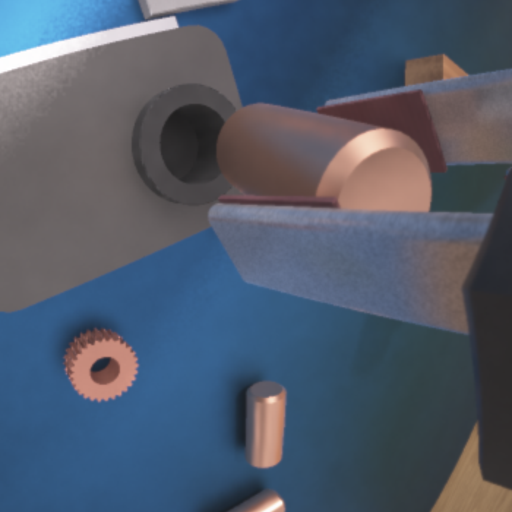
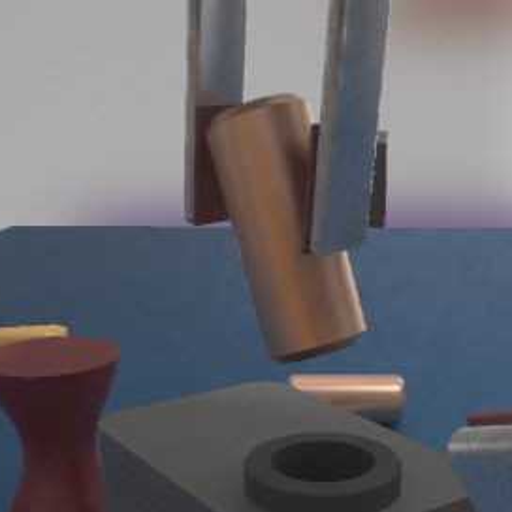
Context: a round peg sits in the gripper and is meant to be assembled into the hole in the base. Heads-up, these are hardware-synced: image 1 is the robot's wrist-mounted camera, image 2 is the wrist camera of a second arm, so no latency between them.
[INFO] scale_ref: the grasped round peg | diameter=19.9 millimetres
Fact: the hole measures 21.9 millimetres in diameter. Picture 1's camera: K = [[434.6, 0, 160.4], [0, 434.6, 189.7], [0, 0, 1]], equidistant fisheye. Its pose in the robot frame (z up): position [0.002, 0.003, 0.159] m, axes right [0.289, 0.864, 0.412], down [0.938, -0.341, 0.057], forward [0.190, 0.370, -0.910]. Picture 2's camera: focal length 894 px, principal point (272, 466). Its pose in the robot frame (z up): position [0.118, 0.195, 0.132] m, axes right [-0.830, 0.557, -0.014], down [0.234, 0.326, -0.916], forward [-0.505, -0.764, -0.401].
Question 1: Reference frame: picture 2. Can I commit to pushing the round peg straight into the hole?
No. Tilt the round peg's back end 15.3° to the right and 10.9° toward the viewer, pivoting on its tip. Shift the round peg 1 mm to the right and 2 mm away from the viewer. Then guide it straight in.
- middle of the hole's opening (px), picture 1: (197, 144)
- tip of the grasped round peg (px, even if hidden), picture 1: (256, 147)
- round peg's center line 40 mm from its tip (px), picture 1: (358, 195)
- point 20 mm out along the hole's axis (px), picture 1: (240, 141)
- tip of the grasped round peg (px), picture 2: (319, 352)
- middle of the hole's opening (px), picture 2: (322, 460)
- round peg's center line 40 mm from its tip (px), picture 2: (263, 144)
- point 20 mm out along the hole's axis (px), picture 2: (323, 368)
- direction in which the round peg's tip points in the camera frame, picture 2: [0.27, 0.94, 0.20]
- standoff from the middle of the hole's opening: 24 mm
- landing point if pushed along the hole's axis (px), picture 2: (318, 464)
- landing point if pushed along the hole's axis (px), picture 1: (203, 149)
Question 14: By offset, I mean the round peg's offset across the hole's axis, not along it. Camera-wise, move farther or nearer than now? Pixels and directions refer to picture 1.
Nearer
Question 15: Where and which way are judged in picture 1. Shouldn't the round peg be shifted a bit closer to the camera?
Yes
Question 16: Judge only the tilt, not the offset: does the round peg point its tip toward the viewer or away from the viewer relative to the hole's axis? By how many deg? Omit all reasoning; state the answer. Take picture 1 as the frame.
away, 15.9°
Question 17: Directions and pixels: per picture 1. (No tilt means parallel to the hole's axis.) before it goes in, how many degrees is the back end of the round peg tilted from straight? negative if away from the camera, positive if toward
+15.9°
